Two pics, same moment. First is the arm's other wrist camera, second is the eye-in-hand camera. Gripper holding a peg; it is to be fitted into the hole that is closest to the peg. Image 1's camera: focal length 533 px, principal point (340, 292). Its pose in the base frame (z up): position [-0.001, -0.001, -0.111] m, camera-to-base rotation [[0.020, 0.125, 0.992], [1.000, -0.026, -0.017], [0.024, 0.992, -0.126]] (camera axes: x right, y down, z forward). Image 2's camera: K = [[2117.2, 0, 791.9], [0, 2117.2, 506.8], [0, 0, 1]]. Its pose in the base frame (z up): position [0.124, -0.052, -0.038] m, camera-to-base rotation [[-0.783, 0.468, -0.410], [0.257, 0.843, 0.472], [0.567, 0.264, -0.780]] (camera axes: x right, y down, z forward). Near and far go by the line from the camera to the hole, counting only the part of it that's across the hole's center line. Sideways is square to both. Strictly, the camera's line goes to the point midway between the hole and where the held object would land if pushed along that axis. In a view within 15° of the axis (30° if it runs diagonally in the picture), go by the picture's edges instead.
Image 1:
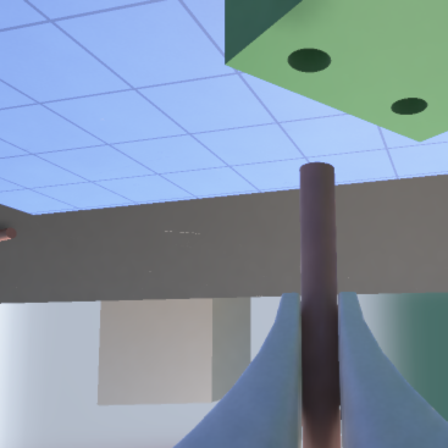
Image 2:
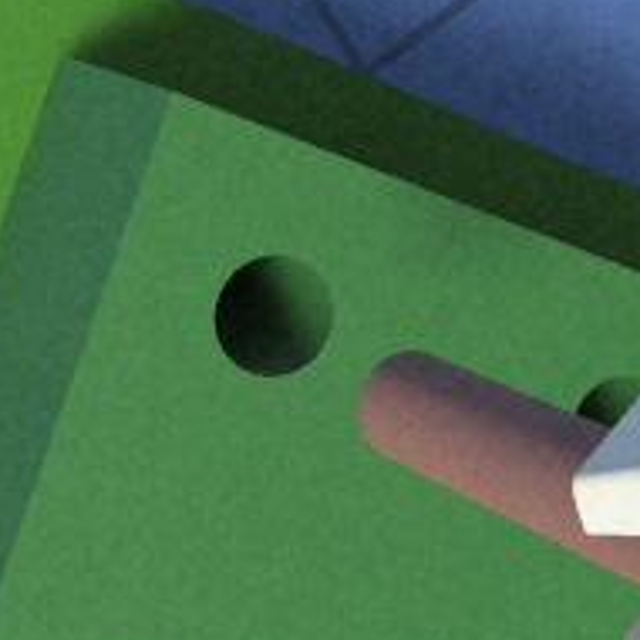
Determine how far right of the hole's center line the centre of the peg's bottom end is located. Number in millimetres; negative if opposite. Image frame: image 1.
1.0
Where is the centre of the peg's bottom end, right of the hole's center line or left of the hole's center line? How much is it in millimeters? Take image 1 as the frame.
Right, 1.0 mm
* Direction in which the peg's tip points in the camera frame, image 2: [-0.60, -0.25, 0.76]
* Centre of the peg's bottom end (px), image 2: (408, 404)
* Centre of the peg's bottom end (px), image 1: (317, 169)
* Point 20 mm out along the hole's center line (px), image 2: (409, 385)
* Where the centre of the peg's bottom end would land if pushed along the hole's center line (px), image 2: (273, 333)
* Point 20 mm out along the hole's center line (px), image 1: (311, 168)
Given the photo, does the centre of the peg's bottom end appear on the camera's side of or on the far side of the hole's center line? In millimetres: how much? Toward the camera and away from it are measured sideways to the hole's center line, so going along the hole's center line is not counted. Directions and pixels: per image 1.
Far side, 0.4 mm
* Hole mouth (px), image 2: (274, 316)
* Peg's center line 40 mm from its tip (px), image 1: (321, 401)
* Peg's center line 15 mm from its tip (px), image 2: (543, 466)
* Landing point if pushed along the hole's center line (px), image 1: (314, 62)
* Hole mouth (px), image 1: (309, 60)
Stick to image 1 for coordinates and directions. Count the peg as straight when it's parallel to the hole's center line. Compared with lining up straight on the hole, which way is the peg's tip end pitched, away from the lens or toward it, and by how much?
Away from the lens, 2°
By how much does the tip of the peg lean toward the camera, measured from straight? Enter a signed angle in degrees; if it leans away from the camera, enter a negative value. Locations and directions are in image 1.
-2°
